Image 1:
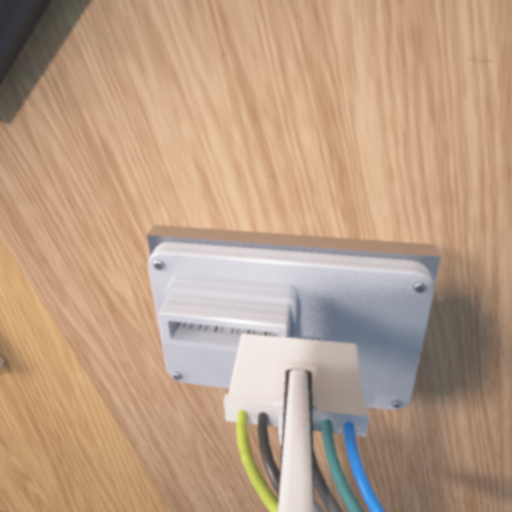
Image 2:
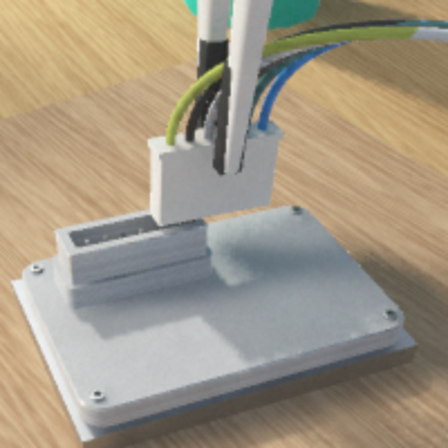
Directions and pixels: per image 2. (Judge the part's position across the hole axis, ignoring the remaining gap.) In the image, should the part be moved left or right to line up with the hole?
Left
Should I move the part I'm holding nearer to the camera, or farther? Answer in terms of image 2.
I should move it nearer.
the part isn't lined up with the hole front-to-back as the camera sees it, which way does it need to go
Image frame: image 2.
forward, toward the camera
